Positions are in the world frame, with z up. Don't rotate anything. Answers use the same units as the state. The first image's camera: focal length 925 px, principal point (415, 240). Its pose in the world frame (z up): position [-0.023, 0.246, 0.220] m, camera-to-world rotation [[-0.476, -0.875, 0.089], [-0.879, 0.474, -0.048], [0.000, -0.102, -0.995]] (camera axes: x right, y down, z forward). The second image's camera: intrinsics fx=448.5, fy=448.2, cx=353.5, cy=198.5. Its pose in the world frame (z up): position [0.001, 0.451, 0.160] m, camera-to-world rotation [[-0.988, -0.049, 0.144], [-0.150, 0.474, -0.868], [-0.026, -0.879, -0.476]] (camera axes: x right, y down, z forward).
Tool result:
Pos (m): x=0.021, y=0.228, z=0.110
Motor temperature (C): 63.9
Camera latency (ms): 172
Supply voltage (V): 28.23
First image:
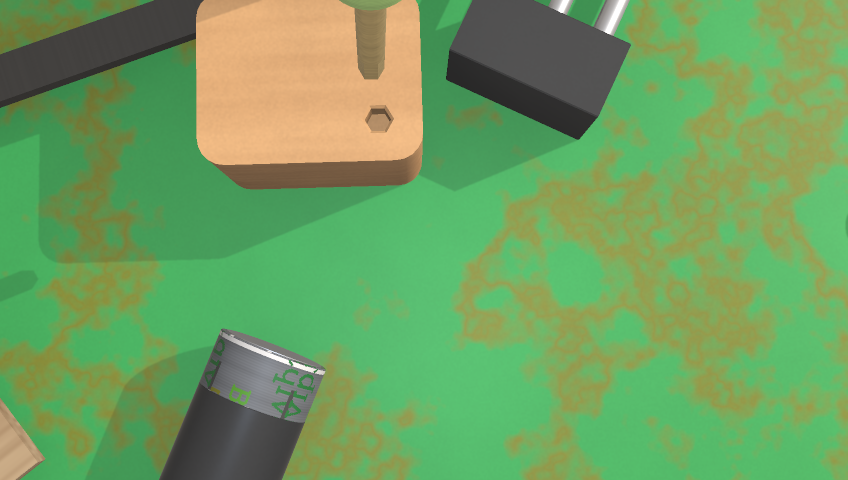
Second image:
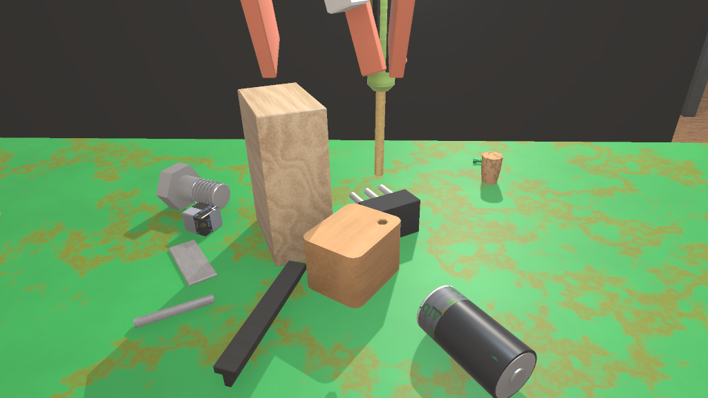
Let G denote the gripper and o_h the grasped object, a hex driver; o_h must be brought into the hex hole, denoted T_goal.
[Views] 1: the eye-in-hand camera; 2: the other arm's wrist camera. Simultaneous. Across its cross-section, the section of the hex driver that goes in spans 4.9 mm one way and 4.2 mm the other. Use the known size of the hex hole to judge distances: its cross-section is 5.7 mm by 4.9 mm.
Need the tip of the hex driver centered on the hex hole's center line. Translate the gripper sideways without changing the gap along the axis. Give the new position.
x=0.019, y=0.229, z=0.110
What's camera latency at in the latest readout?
172 ms
